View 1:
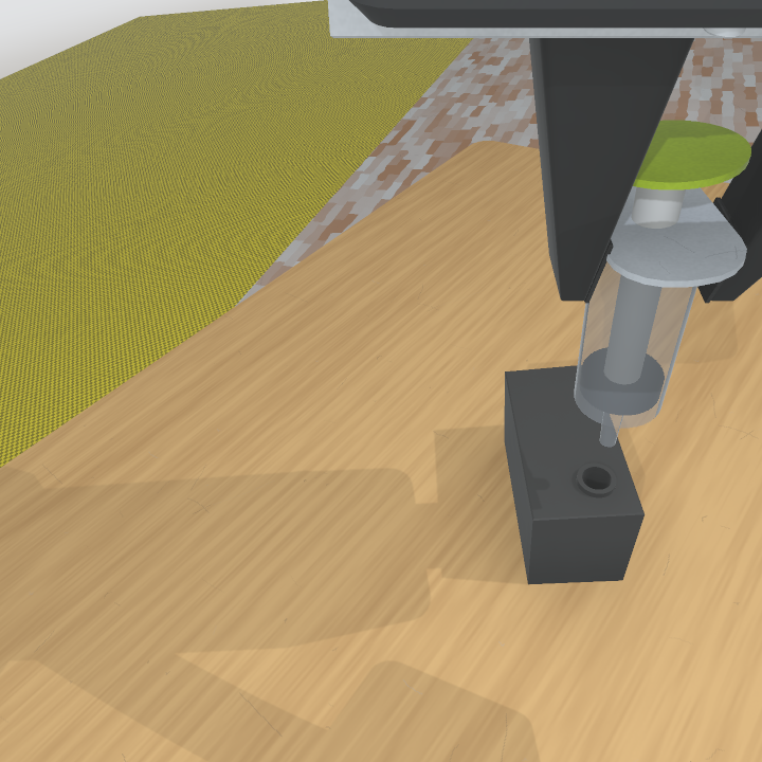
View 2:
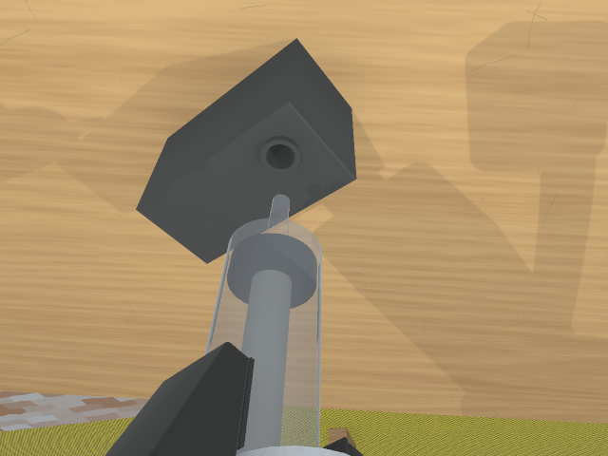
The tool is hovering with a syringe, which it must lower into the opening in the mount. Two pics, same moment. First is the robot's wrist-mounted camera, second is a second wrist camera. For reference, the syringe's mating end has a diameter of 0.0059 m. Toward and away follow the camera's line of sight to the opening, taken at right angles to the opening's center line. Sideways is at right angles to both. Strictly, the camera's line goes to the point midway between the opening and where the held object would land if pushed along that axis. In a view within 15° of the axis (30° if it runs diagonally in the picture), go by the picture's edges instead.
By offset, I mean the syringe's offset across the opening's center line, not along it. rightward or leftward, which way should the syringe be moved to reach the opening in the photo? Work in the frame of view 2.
leftward

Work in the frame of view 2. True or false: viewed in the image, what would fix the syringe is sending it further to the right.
False

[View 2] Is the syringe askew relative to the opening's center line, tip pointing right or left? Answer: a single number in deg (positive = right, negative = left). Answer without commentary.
0

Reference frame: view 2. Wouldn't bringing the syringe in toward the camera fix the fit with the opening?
No

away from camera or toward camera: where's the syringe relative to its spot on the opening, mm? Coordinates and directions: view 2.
toward camera, 2 mm

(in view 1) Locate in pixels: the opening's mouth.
(596, 478)

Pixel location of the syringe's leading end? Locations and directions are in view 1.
(607, 441)

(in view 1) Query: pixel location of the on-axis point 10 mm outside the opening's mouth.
(600, 460)

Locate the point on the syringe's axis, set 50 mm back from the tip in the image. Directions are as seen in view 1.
(634, 316)

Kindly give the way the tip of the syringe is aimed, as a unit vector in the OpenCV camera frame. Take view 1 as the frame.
[0.15, 0.70, 0.70]

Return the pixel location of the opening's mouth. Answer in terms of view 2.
(280, 157)

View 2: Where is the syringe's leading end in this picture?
(281, 200)

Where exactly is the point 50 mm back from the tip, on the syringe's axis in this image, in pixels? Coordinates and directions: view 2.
(263, 356)

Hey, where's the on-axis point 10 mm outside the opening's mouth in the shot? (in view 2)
(277, 176)

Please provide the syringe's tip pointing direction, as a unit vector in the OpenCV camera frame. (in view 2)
[0.04, -0.68, 0.73]

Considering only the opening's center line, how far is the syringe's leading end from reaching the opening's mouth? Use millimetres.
23 mm

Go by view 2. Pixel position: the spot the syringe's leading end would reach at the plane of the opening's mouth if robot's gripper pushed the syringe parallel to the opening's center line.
(286, 153)

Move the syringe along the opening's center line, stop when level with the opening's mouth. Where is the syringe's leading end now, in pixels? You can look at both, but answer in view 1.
(598, 484)

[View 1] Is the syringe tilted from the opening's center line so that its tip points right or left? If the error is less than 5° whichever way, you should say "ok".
ok
